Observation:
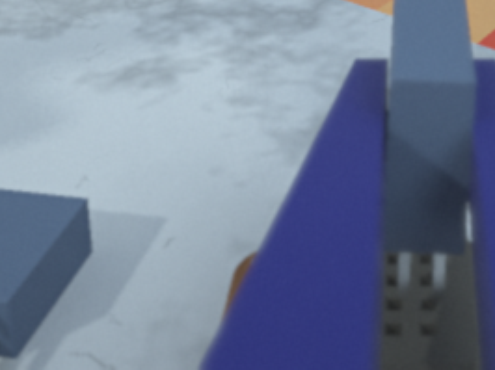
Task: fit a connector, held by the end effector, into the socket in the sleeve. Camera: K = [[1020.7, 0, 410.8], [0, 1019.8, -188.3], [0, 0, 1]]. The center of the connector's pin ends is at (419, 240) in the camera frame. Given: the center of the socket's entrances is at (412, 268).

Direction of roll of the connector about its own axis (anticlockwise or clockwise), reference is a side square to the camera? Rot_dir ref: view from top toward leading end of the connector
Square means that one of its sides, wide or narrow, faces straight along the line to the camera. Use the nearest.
anticlockwise

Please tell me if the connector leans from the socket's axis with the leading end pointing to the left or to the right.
left

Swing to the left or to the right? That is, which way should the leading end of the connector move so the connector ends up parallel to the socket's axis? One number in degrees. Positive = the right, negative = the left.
+2.6

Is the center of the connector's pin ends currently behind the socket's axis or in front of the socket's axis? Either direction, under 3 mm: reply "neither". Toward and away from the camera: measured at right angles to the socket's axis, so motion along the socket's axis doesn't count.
neither
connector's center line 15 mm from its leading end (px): (426, 118)
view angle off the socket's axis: 51.5 degrees
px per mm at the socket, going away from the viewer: 6.3
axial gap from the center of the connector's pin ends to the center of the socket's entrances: 2.5 mm
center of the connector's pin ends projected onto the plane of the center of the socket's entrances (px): (419, 259)
